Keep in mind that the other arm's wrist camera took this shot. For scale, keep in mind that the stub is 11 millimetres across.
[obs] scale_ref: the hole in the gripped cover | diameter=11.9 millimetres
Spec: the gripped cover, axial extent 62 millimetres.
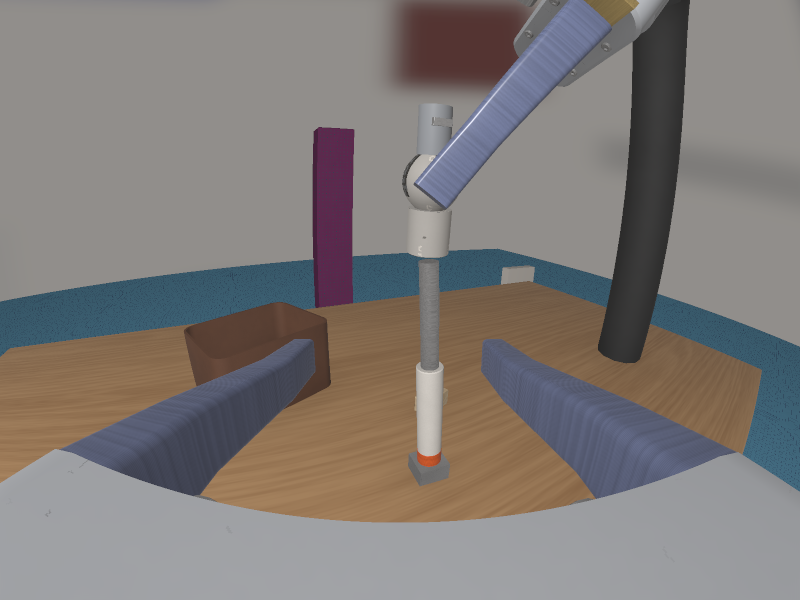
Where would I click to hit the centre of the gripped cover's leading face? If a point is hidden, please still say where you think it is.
(427, 251)
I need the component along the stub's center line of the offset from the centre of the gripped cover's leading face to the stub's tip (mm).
12 mm
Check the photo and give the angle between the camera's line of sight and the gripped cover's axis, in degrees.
74°
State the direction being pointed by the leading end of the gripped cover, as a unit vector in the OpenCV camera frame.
[-0.04, 0.91, 0.42]
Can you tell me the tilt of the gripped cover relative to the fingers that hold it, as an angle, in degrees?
38°
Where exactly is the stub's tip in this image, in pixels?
(428, 261)
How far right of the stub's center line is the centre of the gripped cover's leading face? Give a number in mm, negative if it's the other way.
-1
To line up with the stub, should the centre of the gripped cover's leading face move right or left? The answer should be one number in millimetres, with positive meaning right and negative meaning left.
1
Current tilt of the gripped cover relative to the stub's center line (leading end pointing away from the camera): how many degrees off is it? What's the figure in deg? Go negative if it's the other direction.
5
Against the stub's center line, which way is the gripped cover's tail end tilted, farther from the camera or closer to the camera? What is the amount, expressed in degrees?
closer, 5°
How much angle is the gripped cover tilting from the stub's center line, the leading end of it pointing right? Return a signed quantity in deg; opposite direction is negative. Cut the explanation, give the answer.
-5
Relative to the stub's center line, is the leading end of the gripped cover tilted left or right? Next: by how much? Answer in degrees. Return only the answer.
left, 5°
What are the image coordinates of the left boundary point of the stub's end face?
(418, 261)
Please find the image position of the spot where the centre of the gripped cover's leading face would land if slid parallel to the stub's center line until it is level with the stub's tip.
(427, 278)
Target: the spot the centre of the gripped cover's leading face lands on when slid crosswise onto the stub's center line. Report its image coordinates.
(428, 239)
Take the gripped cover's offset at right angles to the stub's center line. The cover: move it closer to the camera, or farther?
Farther
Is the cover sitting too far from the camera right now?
No
